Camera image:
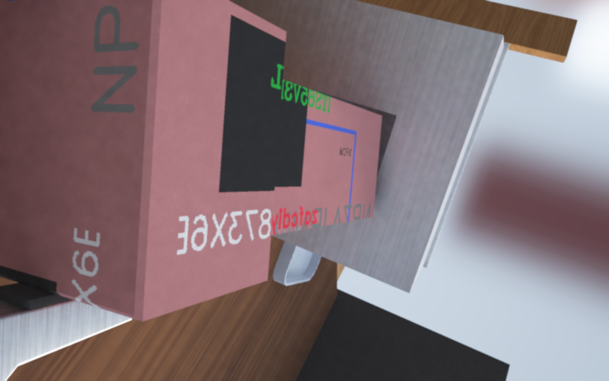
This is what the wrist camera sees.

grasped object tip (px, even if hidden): (332, 163)
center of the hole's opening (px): (336, 148)
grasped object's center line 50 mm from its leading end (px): (271, 158)
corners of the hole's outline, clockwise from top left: (305, 87), (396, 115), (366, 209), (282, 177)
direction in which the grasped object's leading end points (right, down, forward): [0.48, -0.02, 0.88]
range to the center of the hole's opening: 21.5 cm
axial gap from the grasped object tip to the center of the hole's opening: 0.005 m
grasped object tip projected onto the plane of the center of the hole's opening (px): (336, 161)
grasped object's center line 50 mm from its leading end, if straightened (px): (285, 180)
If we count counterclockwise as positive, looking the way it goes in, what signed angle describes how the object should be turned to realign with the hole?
-15°
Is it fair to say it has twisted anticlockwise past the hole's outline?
Yes
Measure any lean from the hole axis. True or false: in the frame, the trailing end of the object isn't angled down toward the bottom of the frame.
True
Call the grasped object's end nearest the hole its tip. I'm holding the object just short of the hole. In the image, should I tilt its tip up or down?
Up
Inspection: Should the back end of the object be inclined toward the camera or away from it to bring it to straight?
The back end should be inclined 3° toward the camera.
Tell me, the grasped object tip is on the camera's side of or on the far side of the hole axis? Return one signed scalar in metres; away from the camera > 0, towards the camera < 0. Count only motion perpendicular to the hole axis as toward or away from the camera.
0.002
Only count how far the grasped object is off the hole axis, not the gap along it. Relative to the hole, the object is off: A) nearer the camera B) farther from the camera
B
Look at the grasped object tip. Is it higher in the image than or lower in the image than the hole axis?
lower
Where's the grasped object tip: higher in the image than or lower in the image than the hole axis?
lower
